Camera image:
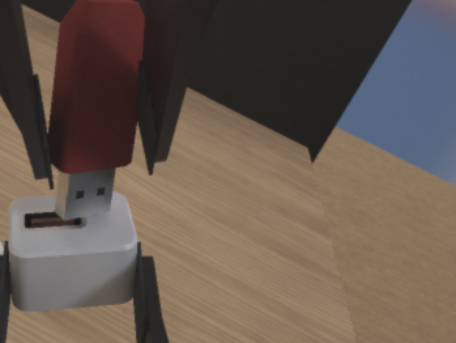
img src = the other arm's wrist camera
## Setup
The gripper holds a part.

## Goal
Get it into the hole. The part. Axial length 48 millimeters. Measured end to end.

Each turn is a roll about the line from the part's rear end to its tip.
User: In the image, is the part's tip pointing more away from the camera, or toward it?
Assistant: away

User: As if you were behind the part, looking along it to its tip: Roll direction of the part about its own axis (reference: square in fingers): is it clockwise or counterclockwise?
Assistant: counterclockwise

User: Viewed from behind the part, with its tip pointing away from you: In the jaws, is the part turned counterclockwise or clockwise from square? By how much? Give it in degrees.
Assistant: 25 degrees counterclockwise

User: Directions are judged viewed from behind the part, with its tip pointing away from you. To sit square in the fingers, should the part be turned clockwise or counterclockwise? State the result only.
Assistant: clockwise
